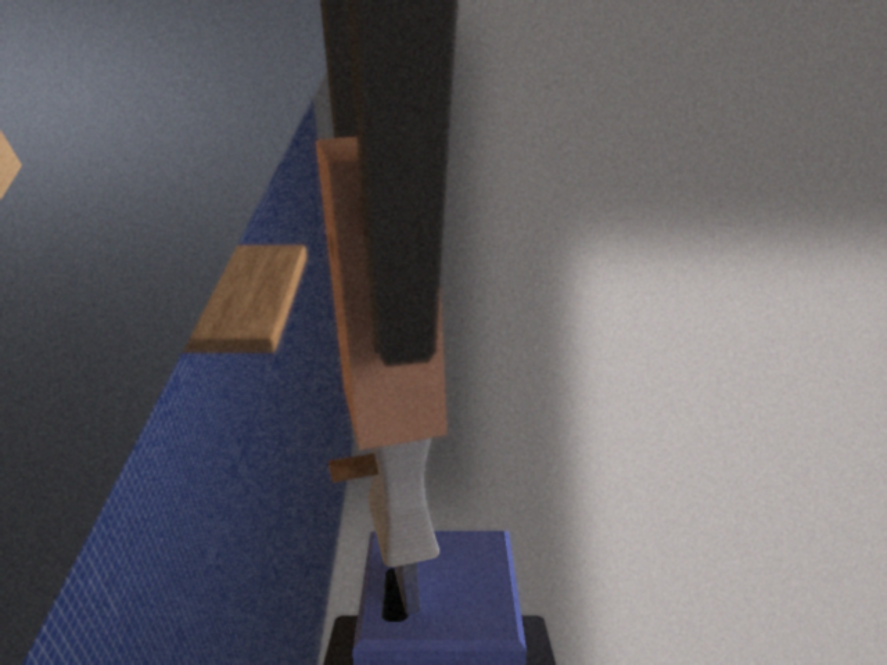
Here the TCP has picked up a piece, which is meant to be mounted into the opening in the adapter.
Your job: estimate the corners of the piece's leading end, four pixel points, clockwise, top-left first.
[395, 571], [408, 569], [420, 611], [406, 615]
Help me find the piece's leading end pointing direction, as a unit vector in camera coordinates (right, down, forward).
[0.04, 0.91, 0.41]
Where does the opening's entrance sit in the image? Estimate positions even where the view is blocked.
[396, 593]
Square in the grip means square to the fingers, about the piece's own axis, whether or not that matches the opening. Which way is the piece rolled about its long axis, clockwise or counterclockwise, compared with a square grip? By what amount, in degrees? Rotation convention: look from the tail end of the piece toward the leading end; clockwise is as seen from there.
0 degrees
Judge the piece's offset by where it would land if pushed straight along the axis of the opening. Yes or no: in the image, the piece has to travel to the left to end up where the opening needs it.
Yes
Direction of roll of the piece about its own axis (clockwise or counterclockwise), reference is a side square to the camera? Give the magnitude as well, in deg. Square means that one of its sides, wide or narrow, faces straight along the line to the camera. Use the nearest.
8 degrees counterclockwise
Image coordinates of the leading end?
[407, 591]
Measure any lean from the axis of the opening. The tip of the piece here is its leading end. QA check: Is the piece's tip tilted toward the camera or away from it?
The tip is tilted 2° away from the camera.
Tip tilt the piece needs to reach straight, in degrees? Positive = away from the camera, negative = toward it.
-2°
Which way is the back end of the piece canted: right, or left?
It's canted left.
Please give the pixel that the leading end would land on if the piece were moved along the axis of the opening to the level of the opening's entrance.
[407, 592]
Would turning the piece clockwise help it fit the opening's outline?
Yes.
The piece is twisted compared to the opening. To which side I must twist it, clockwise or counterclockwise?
Clockwise
